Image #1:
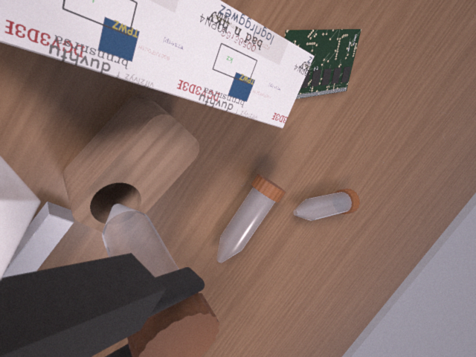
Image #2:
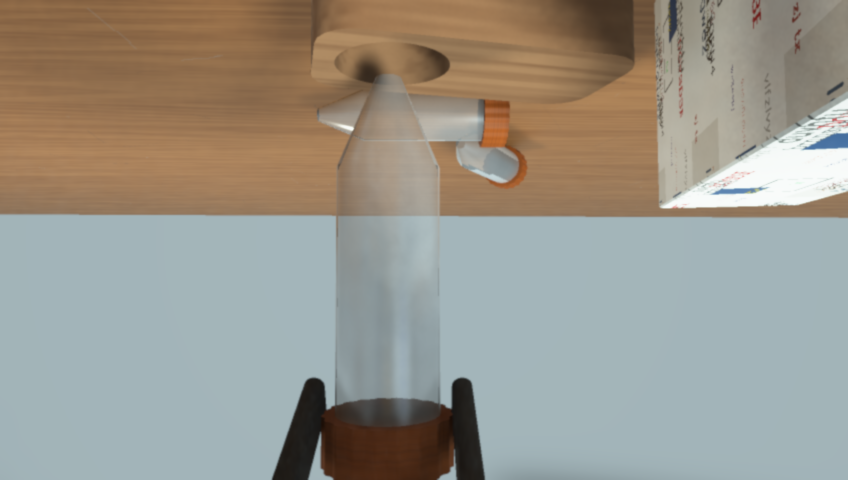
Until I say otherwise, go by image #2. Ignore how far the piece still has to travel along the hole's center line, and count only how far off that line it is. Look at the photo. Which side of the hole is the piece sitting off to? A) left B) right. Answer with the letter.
A
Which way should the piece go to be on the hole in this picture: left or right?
right
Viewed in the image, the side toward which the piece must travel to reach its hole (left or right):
Right
